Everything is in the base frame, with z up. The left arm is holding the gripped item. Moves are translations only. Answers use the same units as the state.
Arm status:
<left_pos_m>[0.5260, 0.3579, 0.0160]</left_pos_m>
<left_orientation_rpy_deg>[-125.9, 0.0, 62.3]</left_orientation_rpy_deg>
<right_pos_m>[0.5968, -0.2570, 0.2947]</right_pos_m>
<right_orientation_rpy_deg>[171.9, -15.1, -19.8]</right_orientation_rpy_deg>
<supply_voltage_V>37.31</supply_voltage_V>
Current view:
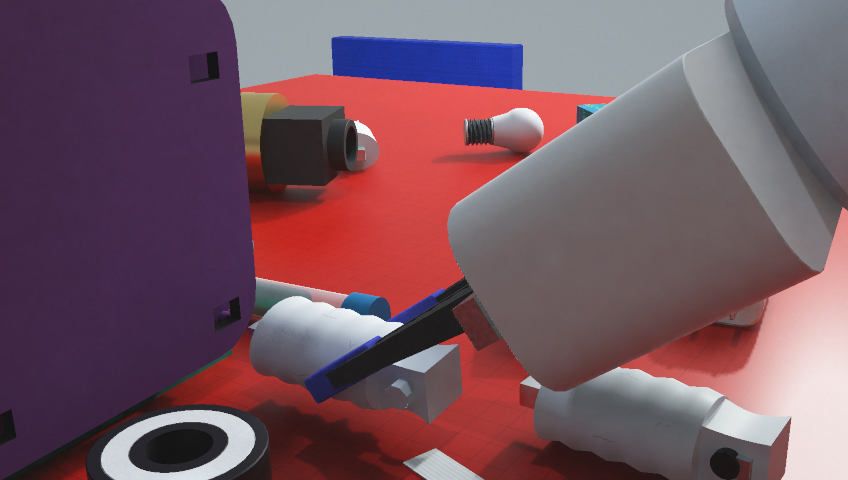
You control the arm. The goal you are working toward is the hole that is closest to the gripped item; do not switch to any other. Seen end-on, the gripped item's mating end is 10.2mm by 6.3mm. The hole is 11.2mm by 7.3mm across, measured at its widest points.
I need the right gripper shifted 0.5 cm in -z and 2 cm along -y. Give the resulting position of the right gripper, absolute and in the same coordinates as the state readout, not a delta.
[0.5968, -0.2770, 0.2897]
